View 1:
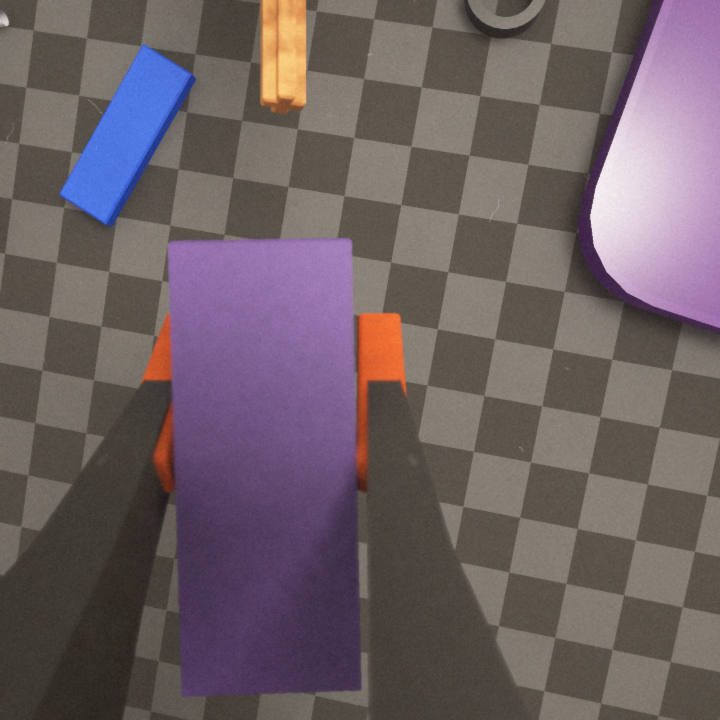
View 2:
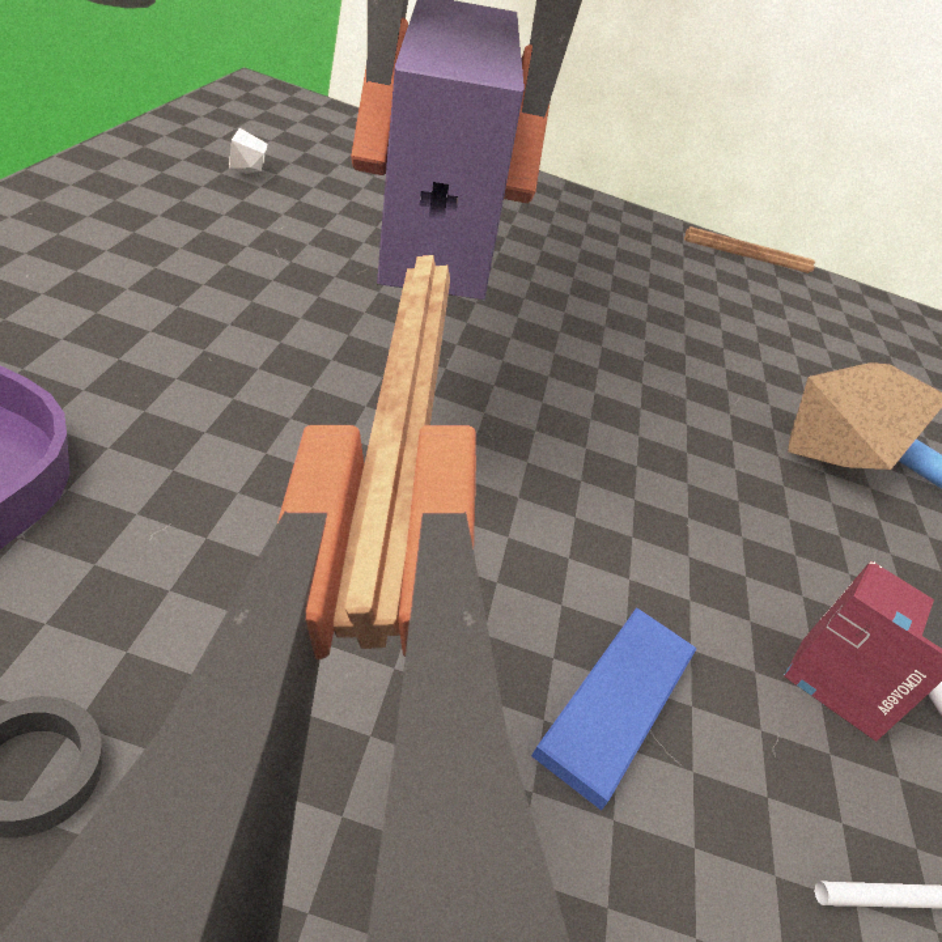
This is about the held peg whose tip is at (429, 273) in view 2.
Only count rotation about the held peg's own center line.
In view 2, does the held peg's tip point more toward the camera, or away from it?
Away
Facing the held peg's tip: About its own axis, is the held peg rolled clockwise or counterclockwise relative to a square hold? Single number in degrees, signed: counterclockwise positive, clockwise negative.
-7
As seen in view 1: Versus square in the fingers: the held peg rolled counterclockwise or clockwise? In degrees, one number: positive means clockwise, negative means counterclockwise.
7
